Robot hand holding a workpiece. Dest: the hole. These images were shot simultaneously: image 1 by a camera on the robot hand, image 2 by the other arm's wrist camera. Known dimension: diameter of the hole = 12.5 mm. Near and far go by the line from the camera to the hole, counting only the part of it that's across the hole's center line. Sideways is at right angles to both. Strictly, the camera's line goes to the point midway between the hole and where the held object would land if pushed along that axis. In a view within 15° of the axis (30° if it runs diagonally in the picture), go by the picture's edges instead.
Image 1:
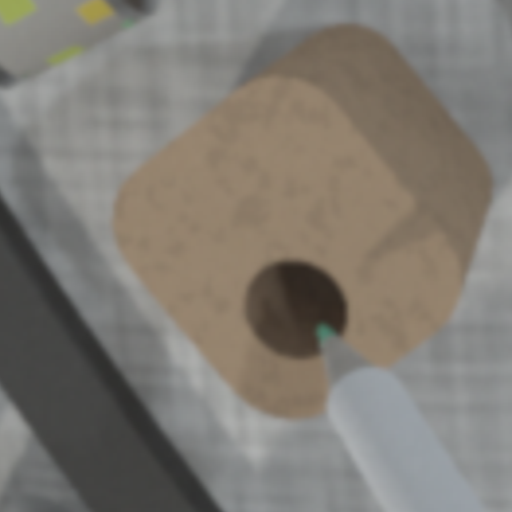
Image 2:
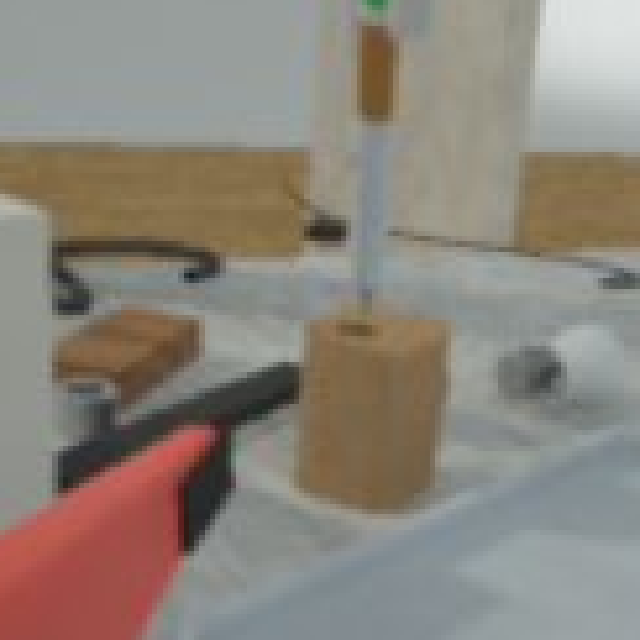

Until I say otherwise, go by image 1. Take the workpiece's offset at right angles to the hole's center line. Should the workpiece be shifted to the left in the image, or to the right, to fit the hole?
It should be shifted to the left.
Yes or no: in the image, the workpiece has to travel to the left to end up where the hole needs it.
Yes
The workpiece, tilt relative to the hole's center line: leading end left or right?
left
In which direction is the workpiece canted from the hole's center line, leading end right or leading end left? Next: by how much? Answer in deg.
left, 32 degrees
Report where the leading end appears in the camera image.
[321, 327]
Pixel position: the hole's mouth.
[296, 310]
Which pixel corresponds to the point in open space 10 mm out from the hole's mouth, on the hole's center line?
[278, 337]
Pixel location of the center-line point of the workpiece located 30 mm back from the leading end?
[418, 486]
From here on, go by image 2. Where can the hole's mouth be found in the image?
[358, 329]
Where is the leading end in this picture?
[365, 314]
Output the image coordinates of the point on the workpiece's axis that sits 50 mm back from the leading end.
[372, 170]
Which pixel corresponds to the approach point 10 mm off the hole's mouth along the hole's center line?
[361, 293]
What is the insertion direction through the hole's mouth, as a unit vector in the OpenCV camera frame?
[-0.12, 0.90, 0.41]
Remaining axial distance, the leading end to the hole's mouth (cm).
0.56 cm
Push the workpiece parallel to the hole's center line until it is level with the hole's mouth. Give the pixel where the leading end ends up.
[363, 334]
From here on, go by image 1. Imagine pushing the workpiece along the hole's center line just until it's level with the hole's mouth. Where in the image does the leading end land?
[330, 312]
